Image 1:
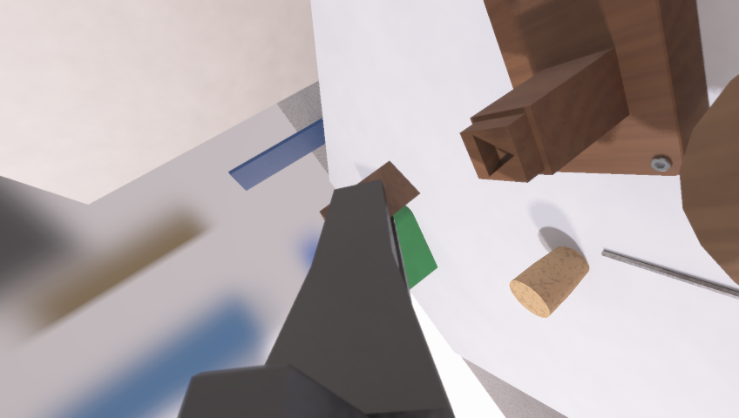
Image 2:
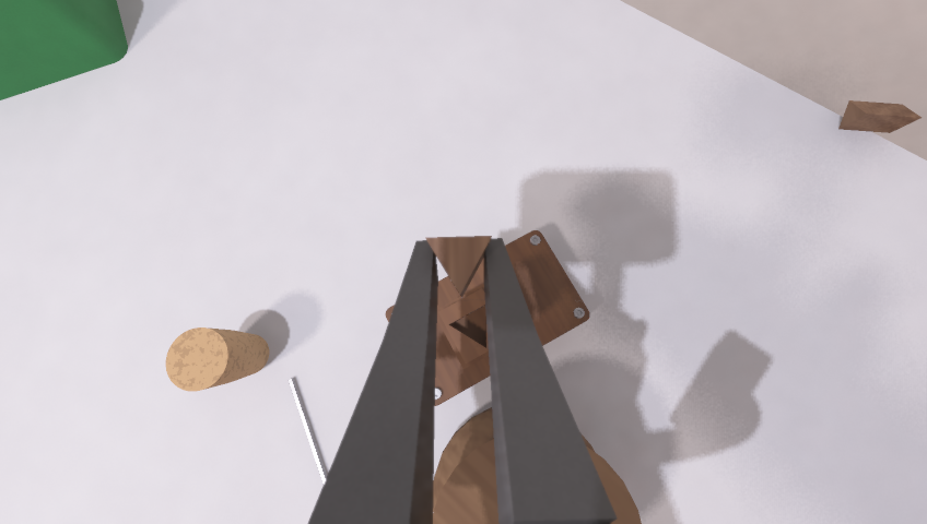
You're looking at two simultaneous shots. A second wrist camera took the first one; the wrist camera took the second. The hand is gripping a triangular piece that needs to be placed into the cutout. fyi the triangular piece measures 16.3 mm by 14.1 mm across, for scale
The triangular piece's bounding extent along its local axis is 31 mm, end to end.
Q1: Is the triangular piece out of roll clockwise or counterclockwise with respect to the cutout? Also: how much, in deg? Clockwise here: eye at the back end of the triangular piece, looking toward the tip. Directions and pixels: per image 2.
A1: Clockwise, 27°
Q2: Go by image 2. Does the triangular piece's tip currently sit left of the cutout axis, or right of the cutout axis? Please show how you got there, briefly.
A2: Tip at (461, 269), cutout at (473, 325)
Gap along the axis ≈ 25.4 mm
Pushed straight in, it lands at (461, 280)
Its miss has a component of 11.9 px left
Scale that way ≈ 2.59 px/mm
Offset = 11.9 / 2.59 = 4.6 mm
=> Left
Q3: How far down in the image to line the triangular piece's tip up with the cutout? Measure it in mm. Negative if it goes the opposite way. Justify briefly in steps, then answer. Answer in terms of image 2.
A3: Tip at (461, 269), cutout at (473, 325)
Gap along the axis ≈ 25.4 mm
Pushed straight in, it lands at (461, 280)
Its miss has a component of 44.8 px up in the image
Scale that way ≈ 2.59 px/mm
Offset = 44.8 / 2.59 = 17.3 mm
=> 17.3
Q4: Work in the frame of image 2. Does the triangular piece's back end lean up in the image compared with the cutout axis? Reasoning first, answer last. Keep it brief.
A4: Tip at (461, 269)
30 mm back along its center line: (459, 256)
If it were straight, that would be at (459, 247)
The difference has a component of 8.3 px down in the image
At about 3.99 px/mm, that's 8.3 / 3.99 = 2.1 mm
Its back end leans asin(2.1 / 30) = 4° that way, so its tip points up in the image
=> No
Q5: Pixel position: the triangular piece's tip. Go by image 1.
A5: (402, 182)
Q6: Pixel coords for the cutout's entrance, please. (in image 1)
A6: (491, 156)
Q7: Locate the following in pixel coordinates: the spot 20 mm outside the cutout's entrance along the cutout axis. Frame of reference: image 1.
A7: (446, 188)
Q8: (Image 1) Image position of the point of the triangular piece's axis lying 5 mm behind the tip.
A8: (392, 190)
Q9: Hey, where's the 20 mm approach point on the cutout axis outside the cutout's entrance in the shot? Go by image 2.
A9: (475, 323)
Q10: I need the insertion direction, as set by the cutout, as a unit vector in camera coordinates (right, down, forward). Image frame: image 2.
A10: [0.01, 0.19, 0.98]
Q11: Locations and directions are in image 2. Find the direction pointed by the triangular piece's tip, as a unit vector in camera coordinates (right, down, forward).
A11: [0.01, 0.12, 0.99]
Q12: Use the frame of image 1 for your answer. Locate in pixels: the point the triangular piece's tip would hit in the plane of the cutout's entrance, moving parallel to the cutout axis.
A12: (454, 147)
